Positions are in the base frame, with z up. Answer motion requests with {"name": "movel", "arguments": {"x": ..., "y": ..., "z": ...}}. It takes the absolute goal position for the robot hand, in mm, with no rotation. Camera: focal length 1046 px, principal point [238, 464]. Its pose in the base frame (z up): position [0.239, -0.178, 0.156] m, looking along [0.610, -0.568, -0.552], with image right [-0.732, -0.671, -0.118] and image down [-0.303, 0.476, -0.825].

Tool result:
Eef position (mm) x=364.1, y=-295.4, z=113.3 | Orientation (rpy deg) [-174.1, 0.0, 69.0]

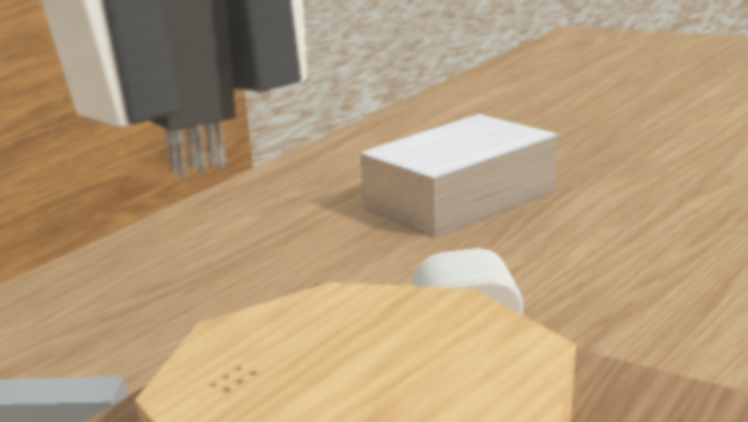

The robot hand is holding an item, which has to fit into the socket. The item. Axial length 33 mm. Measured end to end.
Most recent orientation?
[-174.1, 0.0, 69.0]
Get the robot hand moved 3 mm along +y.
{"name": "movel", "arguments": {"x": 364.1, "y": -292.4, "z": 113.3}}
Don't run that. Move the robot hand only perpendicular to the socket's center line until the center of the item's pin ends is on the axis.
{"name": "movel", "arguments": {"x": 364.0, "y": -296.3, "z": 113.3}}
